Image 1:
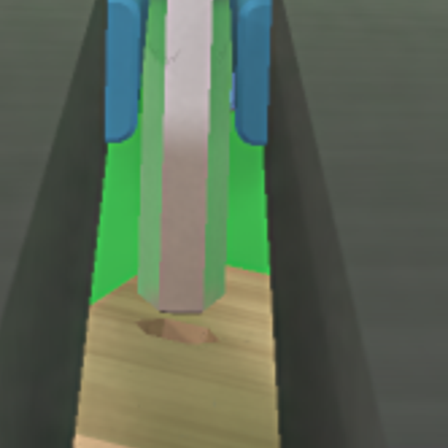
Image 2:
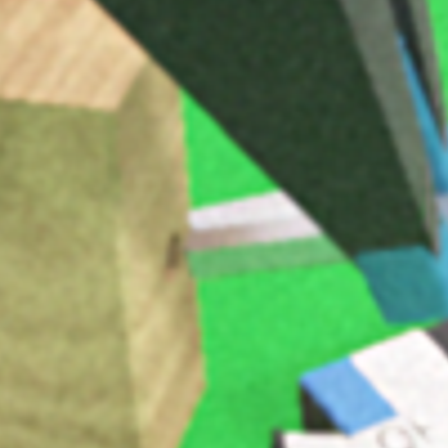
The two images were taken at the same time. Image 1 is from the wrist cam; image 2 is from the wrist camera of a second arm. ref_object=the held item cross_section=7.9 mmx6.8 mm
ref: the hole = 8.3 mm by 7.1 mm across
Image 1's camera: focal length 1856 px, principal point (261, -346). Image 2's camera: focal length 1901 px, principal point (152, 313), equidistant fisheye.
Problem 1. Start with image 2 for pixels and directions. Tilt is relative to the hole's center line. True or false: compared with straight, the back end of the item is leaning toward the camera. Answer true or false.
true
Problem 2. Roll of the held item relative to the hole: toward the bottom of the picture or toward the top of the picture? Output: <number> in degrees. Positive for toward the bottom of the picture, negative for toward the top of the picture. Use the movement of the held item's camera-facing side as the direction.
14.6
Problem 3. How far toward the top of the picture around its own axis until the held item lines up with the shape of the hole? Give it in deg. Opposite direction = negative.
14.6
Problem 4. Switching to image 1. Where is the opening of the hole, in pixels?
(177, 331)
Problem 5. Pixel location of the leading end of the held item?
(181, 298)
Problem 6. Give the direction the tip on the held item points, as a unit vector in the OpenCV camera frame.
[-0.03, 0.99, 0.11]
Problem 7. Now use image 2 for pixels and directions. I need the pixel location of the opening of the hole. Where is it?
(172, 258)
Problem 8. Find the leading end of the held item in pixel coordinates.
(192, 256)
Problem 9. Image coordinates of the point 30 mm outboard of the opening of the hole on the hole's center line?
(379, 287)
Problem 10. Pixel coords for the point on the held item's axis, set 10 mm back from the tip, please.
(259, 247)
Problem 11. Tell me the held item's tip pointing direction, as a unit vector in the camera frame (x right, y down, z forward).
[-0.92, 0.11, 0.38]
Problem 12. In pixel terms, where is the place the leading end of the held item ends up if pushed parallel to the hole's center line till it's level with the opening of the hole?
(172, 253)
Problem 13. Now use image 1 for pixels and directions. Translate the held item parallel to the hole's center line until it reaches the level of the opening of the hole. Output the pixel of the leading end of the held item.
(175, 333)
